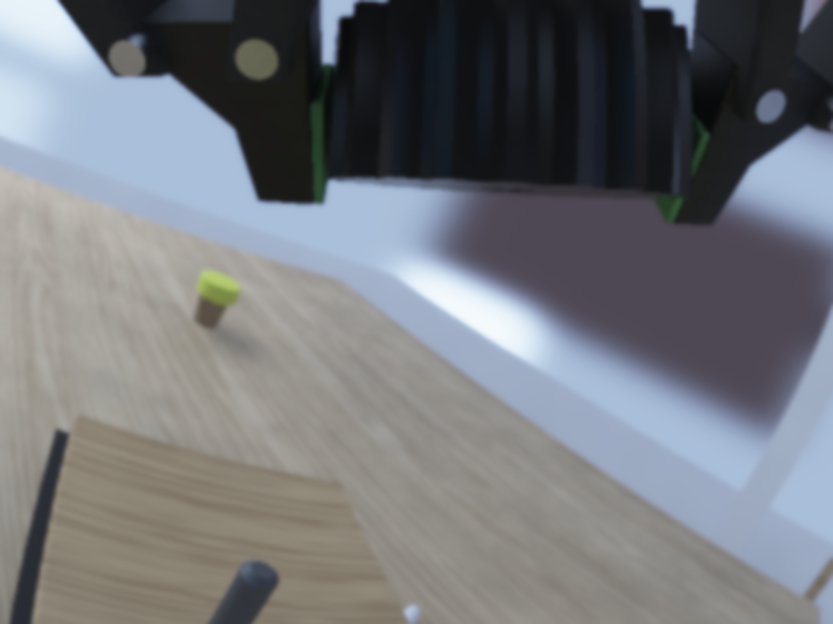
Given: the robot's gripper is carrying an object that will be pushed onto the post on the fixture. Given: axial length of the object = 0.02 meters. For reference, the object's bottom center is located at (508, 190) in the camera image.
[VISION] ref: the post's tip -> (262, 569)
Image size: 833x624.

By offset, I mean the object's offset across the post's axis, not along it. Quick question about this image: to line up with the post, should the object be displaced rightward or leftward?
It should be displaced leftward.
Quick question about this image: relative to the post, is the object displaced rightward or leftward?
It's displaced rightward.
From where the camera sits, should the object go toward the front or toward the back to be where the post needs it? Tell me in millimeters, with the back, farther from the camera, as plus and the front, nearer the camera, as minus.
-7.6 mm
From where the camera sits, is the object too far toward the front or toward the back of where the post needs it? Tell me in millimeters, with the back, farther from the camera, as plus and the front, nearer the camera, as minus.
+7.6 mm
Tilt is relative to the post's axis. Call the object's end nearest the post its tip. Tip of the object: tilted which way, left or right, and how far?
22° to the right
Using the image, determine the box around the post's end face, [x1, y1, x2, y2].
[251, 561, 274, 578]
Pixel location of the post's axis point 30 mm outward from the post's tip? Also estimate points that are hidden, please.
(348, 418)
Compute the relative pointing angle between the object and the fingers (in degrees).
39
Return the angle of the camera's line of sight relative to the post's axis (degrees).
47
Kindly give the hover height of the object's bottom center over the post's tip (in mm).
64.9
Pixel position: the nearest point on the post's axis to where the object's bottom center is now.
(472, 167)
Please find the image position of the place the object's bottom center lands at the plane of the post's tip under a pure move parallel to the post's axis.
(309, 560)
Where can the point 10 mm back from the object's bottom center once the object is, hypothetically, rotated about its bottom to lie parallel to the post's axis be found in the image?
(538, 122)
